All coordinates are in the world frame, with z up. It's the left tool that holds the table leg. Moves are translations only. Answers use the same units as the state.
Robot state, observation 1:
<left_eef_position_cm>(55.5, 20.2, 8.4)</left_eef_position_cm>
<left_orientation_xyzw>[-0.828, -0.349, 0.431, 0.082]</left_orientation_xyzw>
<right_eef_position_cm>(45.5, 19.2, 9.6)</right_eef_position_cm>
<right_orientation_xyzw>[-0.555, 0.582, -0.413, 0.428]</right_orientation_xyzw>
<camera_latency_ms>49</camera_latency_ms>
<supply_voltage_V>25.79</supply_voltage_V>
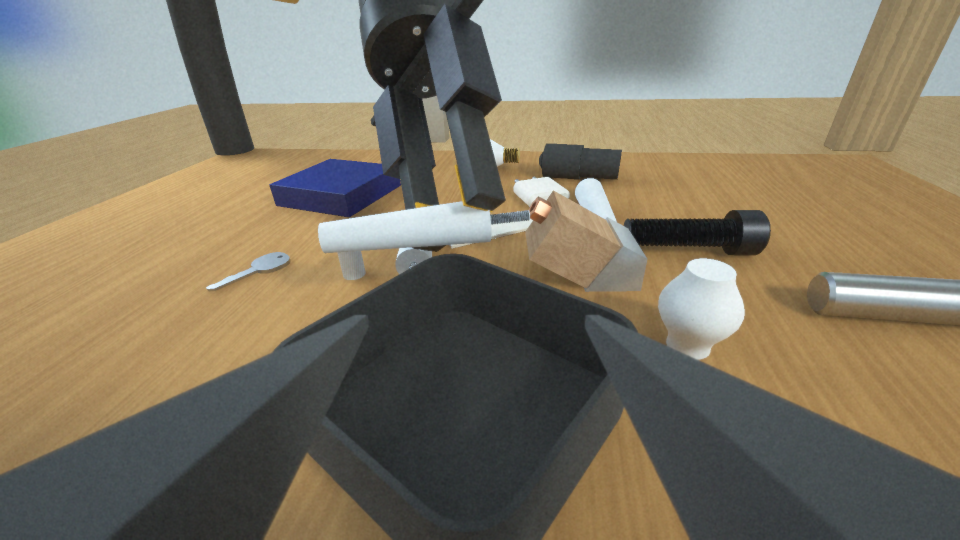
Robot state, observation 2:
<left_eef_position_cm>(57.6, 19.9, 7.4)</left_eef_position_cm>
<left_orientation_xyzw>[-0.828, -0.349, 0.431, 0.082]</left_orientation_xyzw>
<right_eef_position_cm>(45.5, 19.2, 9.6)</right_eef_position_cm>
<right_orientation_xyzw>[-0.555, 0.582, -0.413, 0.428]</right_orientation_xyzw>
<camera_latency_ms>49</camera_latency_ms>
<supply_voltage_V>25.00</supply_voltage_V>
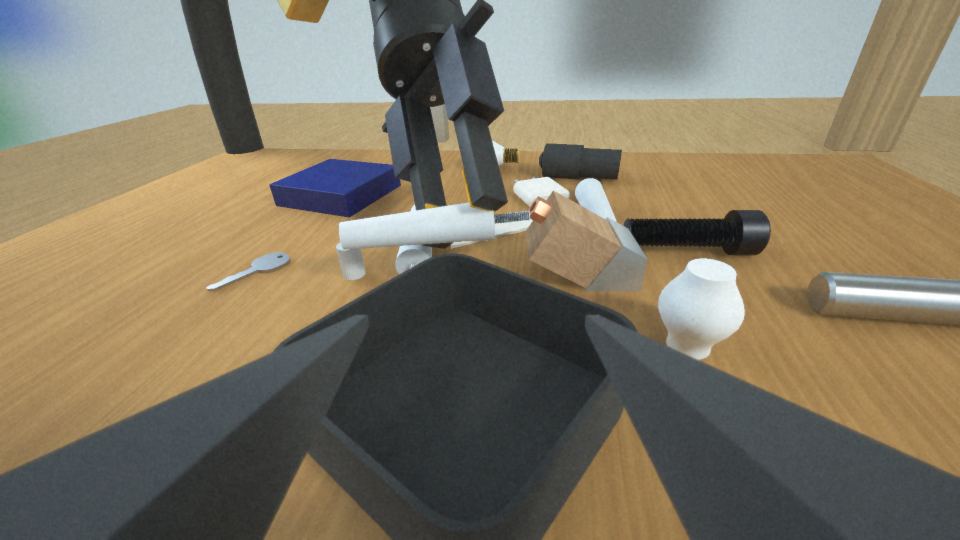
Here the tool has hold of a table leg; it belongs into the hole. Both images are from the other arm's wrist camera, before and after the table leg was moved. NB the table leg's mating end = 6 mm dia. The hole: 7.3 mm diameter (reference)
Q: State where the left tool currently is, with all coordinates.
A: (57.6, 19.9, 7.4)

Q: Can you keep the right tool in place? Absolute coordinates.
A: (45.5, 19.2, 9.6)

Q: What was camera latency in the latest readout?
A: 49 ms

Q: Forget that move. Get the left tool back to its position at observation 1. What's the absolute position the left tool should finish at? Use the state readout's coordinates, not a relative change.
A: (55.5, 20.2, 8.4)
